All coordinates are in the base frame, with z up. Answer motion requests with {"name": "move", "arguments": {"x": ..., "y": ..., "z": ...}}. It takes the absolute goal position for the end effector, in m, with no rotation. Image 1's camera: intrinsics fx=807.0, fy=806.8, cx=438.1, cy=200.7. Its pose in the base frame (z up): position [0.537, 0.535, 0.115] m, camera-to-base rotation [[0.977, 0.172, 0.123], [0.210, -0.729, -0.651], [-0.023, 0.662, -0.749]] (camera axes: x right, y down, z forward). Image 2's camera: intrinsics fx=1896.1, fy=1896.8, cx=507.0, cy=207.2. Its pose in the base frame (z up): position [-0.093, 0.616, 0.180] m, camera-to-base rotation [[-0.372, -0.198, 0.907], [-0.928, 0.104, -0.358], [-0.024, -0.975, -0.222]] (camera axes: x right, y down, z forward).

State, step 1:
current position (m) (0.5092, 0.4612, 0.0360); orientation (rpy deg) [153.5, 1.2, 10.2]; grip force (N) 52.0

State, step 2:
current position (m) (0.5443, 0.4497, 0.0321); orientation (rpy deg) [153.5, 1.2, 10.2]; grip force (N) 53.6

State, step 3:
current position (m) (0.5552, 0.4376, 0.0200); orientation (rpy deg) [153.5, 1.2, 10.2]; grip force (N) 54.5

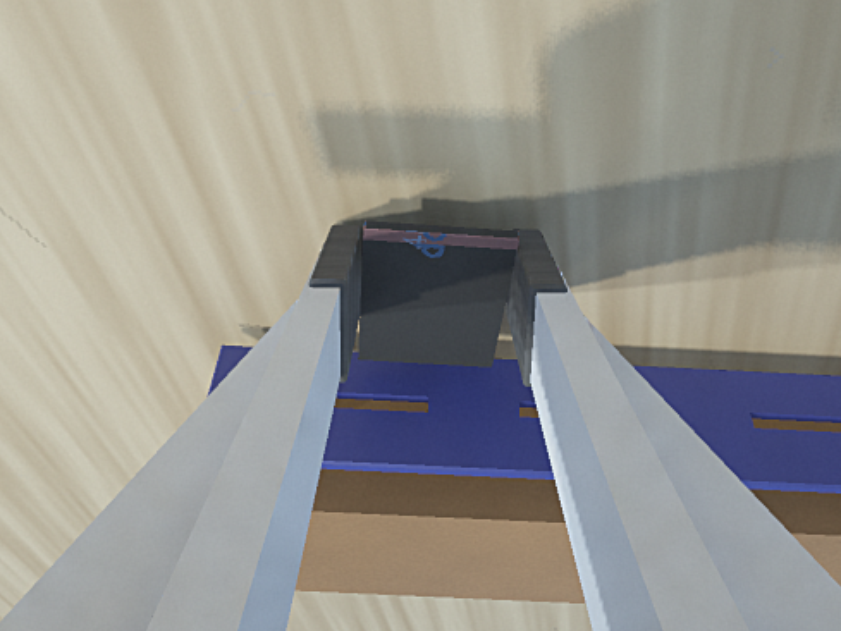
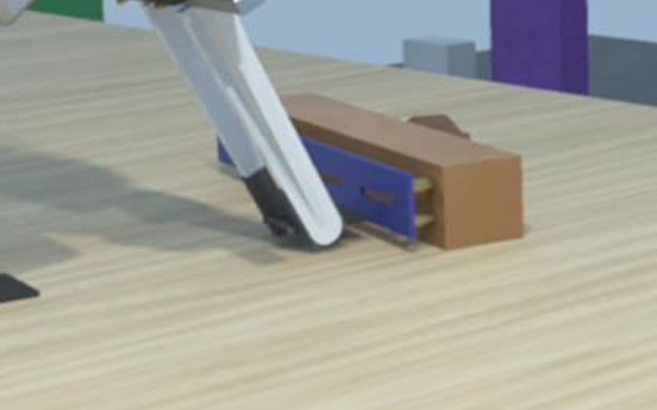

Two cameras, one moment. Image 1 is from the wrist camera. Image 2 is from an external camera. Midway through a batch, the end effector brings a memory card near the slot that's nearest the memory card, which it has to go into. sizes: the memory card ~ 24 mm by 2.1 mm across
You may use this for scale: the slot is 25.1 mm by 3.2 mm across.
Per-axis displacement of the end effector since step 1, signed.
(0.0460, -0.0236, -0.0160)

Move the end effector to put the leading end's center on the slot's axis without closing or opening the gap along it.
{"name": "move", "arguments": {"x": 0.5437, "y": 0.4357, "z": 0.0279}}

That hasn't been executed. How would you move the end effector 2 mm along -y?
{"name": "move", "arguments": {"x": 0.5552, "y": 0.4356, "z": 0.0200}}
